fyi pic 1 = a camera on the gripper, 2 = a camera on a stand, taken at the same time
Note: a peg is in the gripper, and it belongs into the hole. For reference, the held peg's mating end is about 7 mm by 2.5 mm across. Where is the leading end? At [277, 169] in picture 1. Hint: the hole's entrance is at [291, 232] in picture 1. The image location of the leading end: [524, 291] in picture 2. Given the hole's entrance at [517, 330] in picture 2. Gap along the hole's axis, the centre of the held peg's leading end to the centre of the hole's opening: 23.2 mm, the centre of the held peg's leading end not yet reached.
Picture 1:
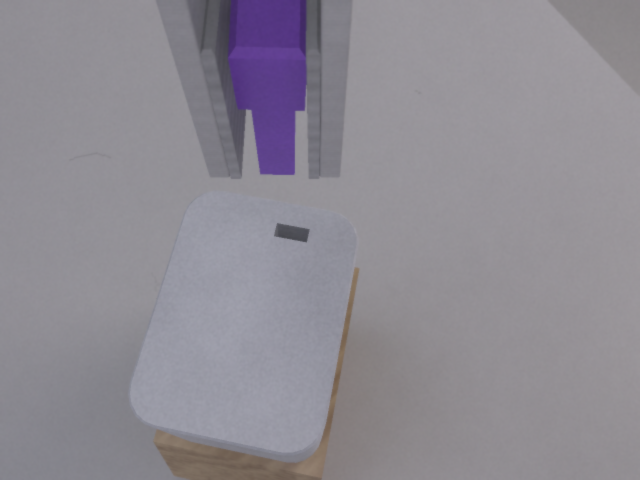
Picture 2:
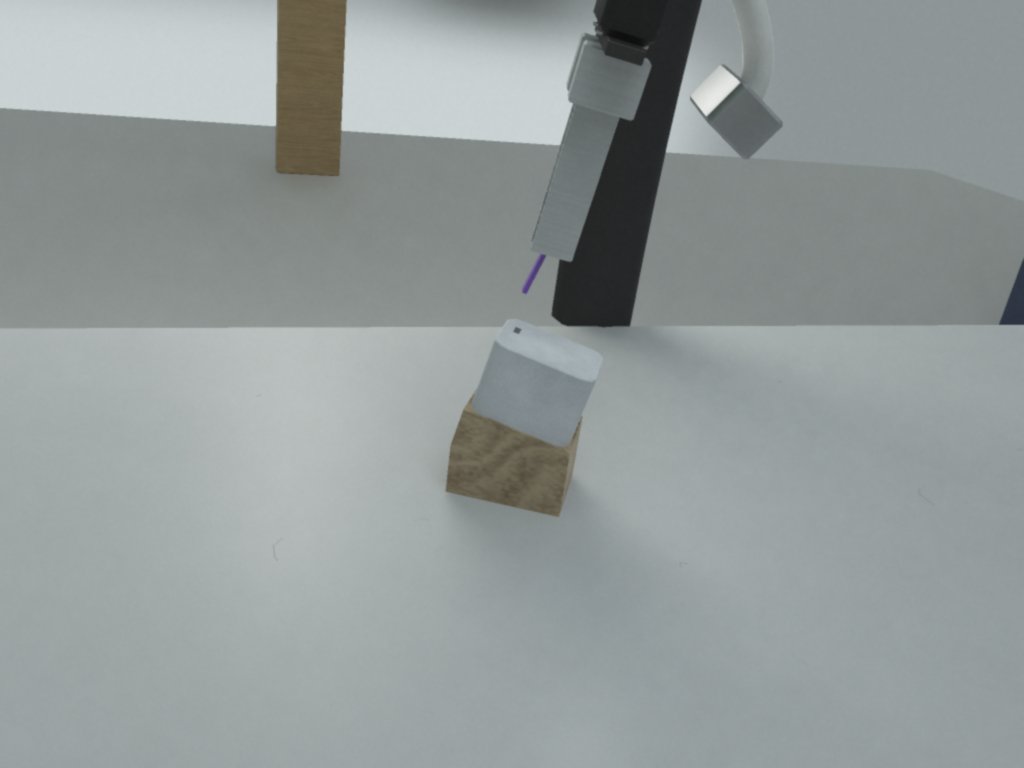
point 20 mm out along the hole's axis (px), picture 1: [289, 194]
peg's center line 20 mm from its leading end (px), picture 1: [274, 124]
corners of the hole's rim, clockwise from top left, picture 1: [277, 222], [309, 229], [306, 242], [273, 236]
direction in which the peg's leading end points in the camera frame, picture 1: [-0.04, 0.29, 0.96]
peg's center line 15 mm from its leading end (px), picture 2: [537, 266]
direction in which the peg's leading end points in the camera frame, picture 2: [-0.44, 0.81, 0.39]
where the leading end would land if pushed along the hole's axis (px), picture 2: [509, 329]
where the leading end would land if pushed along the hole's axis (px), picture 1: [282, 216]
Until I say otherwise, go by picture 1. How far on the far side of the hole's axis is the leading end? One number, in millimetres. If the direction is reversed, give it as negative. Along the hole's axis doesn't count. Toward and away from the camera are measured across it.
4
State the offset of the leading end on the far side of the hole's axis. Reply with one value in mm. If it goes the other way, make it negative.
4
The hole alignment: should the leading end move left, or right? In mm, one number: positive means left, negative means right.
-2
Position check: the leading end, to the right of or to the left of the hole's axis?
left
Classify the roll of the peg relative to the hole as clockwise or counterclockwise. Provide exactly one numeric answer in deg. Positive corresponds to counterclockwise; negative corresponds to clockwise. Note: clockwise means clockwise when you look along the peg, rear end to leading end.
11
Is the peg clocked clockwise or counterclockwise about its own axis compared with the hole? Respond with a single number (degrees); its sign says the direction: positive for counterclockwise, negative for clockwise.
11
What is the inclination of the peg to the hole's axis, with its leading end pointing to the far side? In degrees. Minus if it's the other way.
7
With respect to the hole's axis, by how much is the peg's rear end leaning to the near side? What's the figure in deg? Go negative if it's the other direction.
7
